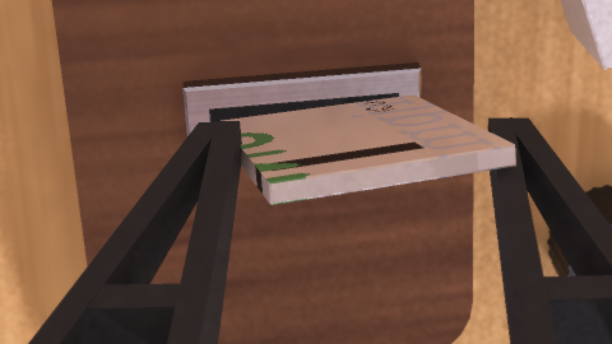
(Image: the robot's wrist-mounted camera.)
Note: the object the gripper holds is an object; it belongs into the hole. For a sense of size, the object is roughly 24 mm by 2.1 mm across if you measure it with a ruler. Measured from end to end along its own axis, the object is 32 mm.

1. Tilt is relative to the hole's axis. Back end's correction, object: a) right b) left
b
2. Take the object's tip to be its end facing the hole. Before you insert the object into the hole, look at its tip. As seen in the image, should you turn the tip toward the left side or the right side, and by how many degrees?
The right side, 10.4 degrees
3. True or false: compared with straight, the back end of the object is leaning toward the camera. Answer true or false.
true
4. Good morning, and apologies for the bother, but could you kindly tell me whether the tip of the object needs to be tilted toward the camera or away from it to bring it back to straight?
Toward
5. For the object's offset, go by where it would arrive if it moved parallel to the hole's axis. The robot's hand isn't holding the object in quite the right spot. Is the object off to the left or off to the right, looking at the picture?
It's off to the right.
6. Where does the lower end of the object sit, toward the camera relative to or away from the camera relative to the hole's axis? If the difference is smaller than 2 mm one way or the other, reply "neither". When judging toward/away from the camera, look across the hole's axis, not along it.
Toward
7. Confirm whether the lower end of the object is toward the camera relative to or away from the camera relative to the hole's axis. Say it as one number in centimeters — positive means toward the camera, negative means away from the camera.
0.50
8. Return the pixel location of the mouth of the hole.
(306, 111)
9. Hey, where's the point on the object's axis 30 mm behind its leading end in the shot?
(391, 169)
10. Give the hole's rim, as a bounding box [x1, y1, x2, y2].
[209, 92, 399, 131]
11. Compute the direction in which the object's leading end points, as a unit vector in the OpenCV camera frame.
[-0.31, -0.07, 0.95]
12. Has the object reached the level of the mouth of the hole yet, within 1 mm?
No
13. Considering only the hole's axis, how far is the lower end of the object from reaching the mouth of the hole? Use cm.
1.25 cm
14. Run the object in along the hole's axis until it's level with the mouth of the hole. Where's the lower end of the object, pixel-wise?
(310, 75)
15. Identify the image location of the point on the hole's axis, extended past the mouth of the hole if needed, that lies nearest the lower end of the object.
(314, 154)
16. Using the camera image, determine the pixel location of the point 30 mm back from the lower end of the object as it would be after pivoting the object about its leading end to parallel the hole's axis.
(349, 249)
